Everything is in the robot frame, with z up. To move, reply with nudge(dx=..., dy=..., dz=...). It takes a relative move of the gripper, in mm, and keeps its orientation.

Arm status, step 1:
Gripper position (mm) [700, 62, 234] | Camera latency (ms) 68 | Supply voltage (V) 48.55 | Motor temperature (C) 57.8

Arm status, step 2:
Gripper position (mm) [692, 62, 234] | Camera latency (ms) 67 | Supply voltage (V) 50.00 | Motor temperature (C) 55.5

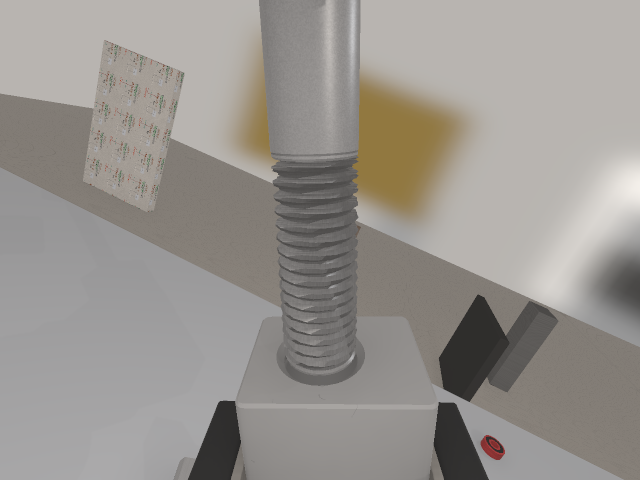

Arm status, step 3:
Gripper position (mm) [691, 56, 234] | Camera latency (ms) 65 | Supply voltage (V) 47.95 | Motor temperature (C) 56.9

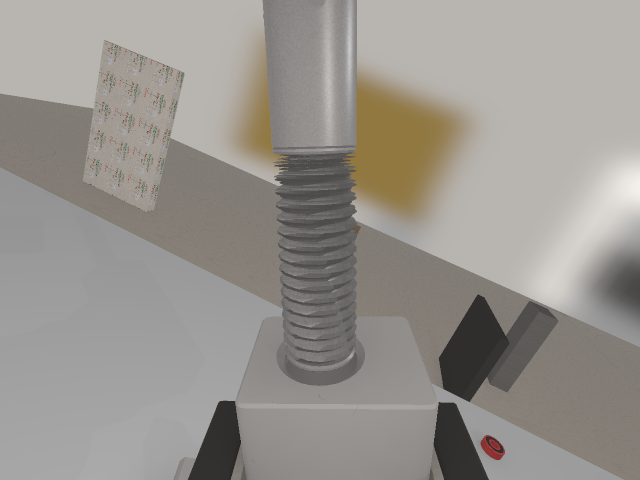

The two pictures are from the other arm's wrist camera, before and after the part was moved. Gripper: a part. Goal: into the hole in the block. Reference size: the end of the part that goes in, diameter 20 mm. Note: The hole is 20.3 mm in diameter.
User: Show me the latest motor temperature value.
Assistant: 56.9 C

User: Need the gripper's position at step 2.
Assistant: [692, 62, 234]
